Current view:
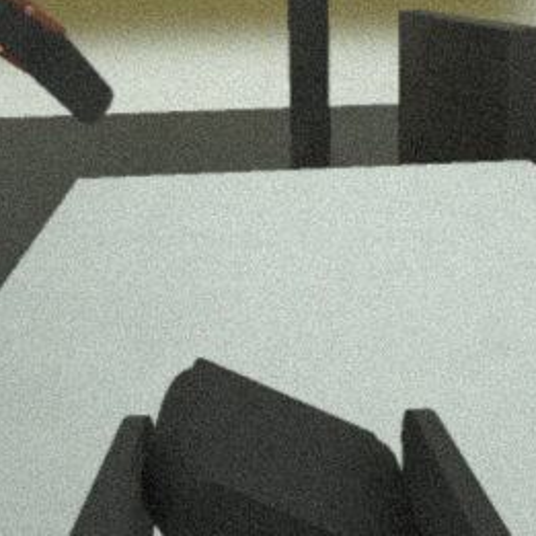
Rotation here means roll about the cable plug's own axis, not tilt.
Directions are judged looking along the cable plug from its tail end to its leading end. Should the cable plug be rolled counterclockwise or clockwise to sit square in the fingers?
Counterclockwise
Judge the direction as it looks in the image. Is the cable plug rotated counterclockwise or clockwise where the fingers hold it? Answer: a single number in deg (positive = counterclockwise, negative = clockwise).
-25
